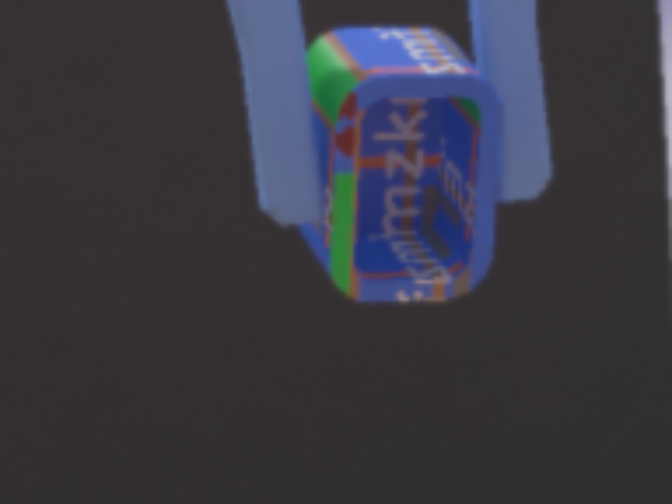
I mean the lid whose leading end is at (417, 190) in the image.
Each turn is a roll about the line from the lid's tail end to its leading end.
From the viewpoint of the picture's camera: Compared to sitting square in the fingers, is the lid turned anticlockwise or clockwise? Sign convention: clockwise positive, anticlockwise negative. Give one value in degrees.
5

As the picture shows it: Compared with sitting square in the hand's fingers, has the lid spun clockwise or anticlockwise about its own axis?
clockwise

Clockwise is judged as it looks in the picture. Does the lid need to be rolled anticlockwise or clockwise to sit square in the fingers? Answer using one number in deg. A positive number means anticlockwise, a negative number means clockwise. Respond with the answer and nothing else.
5

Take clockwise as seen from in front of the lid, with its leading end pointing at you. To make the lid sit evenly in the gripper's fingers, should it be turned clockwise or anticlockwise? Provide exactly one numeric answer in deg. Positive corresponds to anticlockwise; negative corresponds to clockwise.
5
